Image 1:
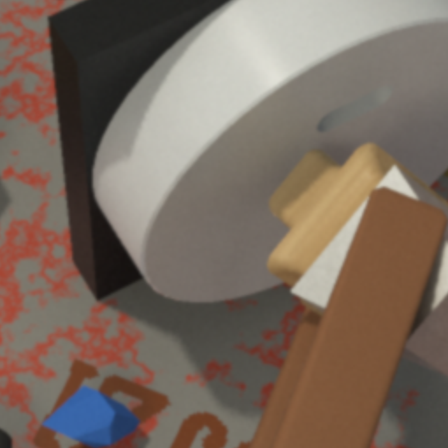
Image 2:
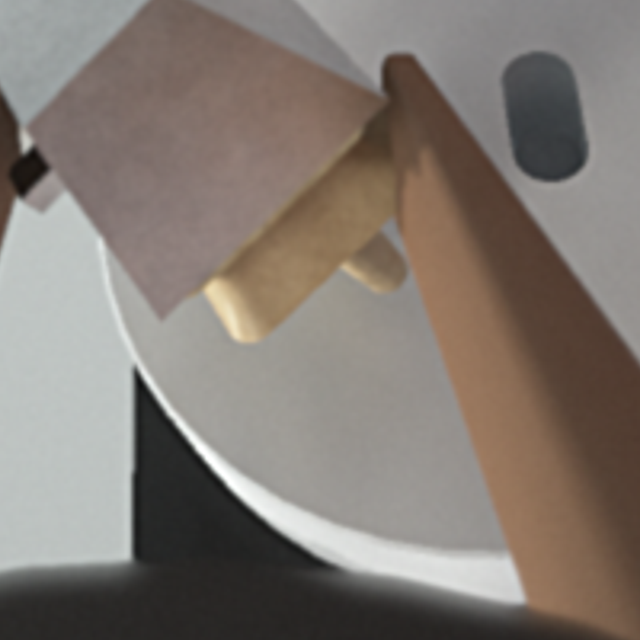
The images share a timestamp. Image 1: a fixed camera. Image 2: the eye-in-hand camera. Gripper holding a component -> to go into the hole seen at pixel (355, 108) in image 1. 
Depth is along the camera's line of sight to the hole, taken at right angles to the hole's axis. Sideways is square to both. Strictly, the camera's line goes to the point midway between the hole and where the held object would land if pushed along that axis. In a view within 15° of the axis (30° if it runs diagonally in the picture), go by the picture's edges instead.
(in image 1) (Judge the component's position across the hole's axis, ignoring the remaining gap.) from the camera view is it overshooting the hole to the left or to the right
to the left
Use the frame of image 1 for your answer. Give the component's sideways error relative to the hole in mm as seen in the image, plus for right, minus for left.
-20 mm
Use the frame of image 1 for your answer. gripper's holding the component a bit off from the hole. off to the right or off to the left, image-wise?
to the left
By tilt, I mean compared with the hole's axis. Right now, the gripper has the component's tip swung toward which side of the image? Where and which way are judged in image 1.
Left
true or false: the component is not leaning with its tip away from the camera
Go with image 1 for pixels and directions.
false
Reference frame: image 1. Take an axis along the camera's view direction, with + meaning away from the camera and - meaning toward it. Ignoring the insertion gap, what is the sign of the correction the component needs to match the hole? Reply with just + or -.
-
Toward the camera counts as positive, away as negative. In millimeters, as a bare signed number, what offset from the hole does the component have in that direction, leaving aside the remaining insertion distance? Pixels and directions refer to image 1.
-3
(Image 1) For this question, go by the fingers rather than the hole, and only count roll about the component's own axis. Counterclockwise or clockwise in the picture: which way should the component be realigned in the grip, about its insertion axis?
clockwise
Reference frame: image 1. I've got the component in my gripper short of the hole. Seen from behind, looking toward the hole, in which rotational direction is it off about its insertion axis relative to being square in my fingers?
Counter-clockwise
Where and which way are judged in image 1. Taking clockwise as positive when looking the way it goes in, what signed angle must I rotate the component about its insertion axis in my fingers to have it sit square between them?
30°
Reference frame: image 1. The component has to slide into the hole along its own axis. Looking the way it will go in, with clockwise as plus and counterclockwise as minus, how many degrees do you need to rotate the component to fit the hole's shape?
+31°
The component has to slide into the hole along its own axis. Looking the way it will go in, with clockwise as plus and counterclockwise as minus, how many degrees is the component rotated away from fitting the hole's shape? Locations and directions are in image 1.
-31°
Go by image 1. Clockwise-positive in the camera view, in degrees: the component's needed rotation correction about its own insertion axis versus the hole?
31°
